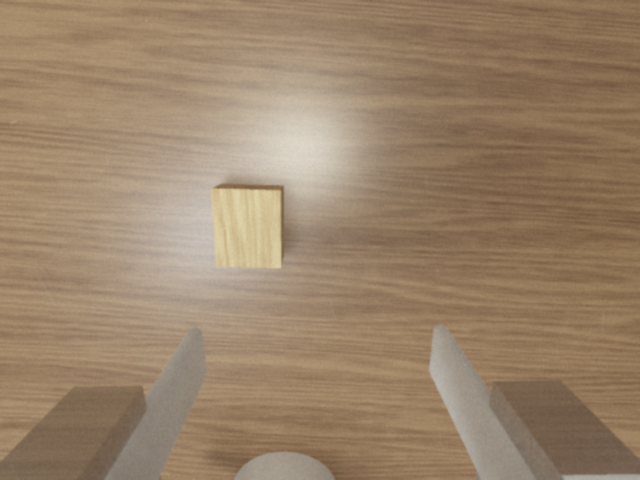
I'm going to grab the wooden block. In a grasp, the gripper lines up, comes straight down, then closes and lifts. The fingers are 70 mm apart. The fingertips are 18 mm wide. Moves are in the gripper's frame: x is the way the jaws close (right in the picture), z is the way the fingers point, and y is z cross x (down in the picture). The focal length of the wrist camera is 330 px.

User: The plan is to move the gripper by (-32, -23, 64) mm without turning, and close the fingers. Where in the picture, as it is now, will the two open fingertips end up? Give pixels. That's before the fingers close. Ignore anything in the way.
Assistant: (176, 225) and (324, 224)

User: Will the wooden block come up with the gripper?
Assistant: Yes.
